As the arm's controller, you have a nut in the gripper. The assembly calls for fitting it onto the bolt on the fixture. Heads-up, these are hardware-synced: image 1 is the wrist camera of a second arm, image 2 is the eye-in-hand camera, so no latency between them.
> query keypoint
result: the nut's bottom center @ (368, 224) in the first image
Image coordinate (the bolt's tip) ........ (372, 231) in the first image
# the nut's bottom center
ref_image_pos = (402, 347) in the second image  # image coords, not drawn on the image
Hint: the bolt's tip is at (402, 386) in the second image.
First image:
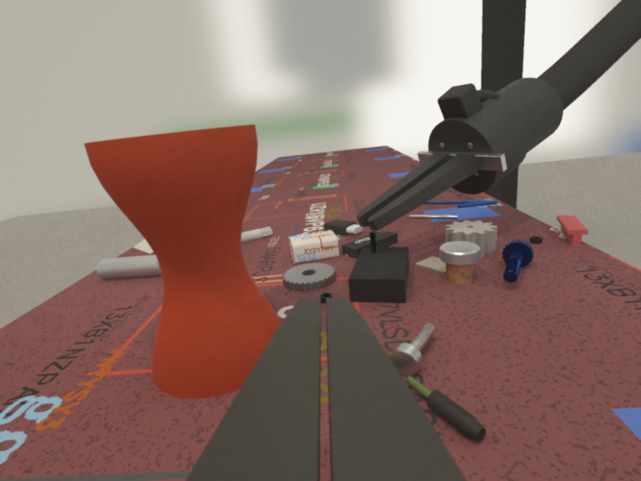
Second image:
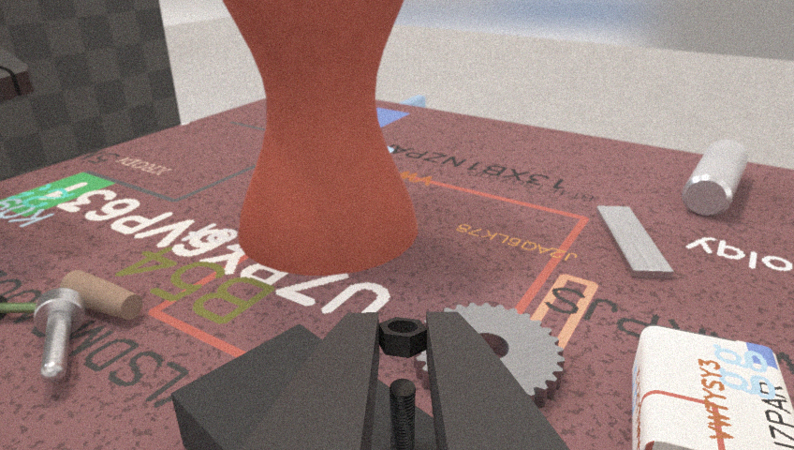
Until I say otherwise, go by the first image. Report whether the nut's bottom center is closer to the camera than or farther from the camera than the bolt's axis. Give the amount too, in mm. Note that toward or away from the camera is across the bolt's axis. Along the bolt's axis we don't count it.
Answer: 2 mm closer

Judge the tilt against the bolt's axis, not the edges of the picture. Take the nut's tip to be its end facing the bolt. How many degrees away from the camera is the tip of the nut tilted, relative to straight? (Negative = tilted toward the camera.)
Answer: 7°
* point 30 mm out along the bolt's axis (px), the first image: (370, 198)
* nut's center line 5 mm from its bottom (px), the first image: (367, 219)
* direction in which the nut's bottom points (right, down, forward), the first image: [0.32, 0.87, 0.37]
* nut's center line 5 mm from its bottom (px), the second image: (402, 326)
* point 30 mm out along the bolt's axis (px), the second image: (403, 272)
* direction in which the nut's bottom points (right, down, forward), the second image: [-0.02, 0.97, 0.23]
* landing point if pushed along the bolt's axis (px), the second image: (402, 375)
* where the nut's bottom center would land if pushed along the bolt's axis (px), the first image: (369, 232)
